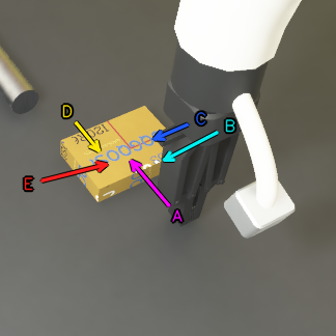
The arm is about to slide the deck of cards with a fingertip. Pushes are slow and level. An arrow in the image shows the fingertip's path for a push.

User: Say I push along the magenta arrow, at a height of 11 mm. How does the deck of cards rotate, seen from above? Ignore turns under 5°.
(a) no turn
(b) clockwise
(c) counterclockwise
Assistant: a
